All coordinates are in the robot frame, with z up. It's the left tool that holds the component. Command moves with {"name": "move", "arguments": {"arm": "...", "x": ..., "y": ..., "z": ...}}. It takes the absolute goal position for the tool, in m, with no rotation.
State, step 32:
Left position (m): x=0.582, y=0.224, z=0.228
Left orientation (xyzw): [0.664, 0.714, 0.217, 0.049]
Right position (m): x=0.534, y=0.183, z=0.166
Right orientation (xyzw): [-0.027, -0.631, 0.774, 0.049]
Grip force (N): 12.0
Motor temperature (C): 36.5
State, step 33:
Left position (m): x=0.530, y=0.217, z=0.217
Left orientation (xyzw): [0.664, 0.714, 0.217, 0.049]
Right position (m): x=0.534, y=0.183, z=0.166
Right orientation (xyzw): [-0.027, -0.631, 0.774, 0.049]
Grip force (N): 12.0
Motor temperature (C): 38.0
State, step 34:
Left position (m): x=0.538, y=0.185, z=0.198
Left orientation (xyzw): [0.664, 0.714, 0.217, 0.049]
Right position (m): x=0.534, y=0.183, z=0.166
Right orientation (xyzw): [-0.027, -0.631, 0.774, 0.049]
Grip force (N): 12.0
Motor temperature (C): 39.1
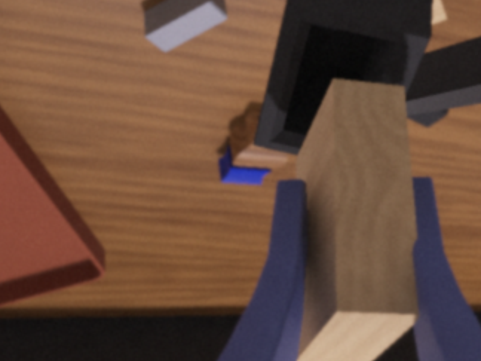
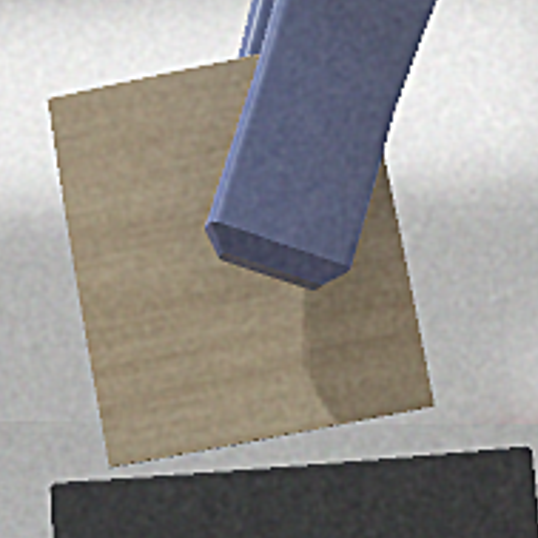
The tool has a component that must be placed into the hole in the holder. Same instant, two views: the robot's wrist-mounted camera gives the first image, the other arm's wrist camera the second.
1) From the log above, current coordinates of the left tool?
x=0.538, y=0.185, z=0.198
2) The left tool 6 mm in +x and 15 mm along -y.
{"name": "move", "arguments": {"arm": "left", "x": 0.544, "y": 0.170, "z": 0.198}}
